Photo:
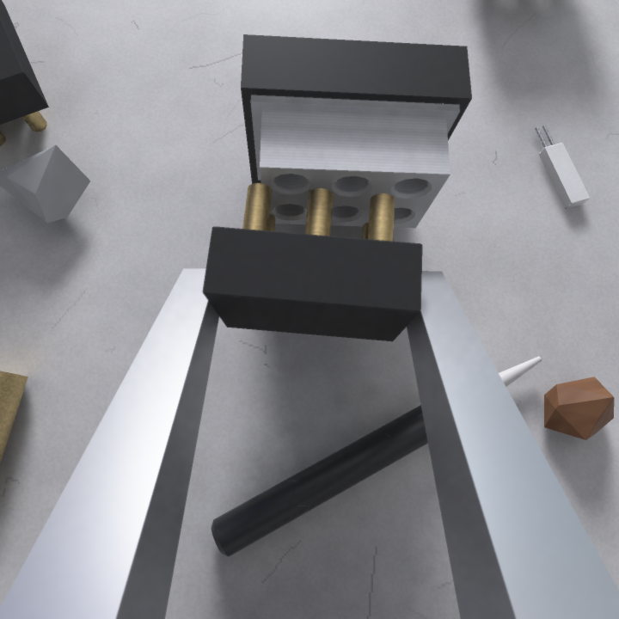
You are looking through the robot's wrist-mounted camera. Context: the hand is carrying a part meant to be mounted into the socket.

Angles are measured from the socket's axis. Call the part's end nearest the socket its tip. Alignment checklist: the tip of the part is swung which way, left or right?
right
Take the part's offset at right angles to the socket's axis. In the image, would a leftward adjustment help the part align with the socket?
No
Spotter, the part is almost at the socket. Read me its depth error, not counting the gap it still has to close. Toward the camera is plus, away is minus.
+1.2 mm
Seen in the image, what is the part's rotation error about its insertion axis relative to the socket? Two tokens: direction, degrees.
anticlockwise 3
